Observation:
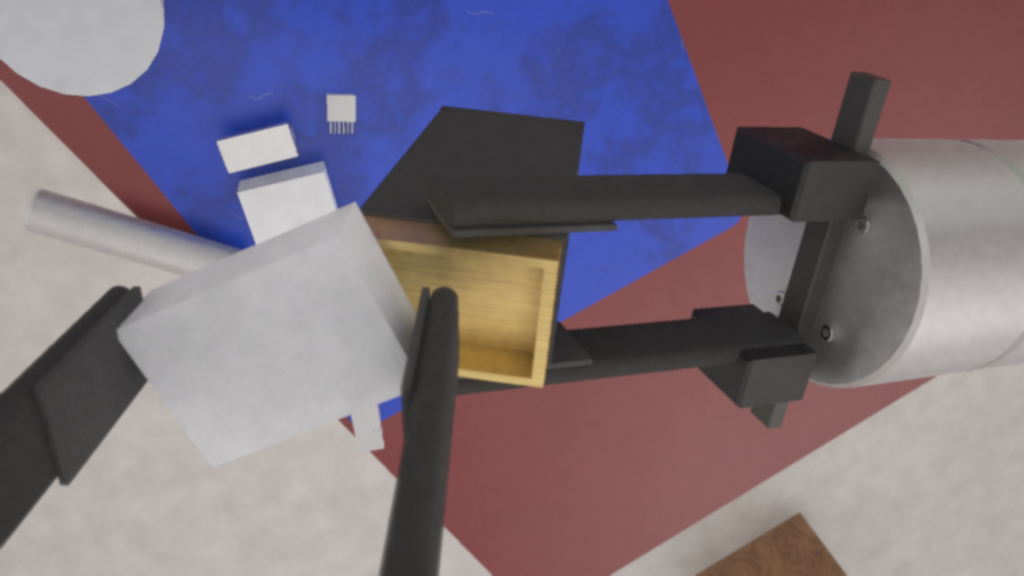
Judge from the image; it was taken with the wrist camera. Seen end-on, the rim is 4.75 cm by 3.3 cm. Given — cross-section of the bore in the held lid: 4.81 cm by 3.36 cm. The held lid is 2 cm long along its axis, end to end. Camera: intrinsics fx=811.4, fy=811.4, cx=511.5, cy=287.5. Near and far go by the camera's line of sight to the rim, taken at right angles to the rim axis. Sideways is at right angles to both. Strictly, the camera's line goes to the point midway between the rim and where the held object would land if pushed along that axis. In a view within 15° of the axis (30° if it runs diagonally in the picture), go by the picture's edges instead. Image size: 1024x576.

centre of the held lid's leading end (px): (293, 315)
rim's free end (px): (447, 313)
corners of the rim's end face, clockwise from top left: (346, 234), (558, 261), (542, 387), (347, 360)
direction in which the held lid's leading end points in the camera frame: [-0.01, -0.42, 0.91]
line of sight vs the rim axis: 30°
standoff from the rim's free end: 6 mm
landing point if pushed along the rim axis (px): (302, 303)
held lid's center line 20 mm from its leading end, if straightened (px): (258, 360)
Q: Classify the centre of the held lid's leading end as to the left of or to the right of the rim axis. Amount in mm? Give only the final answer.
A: left, 30 mm
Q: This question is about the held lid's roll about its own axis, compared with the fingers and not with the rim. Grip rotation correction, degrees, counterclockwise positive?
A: -24°
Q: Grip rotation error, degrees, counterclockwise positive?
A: +24°
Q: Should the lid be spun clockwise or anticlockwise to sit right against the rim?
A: clockwise
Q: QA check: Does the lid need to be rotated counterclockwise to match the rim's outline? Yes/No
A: No
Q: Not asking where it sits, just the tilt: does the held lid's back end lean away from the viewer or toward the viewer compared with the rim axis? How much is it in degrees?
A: toward, 5°
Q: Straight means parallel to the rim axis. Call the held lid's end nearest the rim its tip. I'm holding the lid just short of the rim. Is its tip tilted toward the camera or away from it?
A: Away from the camera.
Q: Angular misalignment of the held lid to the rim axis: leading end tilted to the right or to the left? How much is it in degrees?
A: left, 6°
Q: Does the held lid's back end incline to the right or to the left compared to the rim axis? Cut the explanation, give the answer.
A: right
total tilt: 8°
